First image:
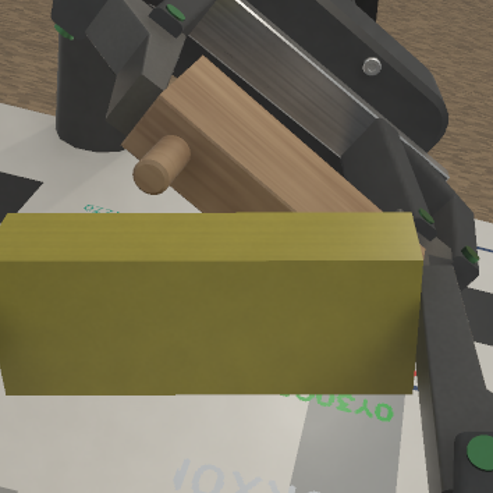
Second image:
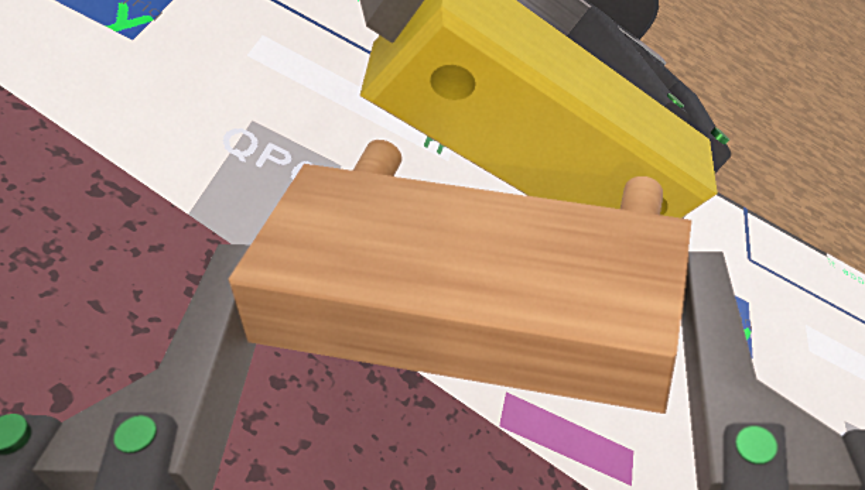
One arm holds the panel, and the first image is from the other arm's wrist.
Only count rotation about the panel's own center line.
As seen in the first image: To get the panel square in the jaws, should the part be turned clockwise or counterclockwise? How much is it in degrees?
2° clockwise
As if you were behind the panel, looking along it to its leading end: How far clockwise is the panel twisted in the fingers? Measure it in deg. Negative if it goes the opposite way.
2
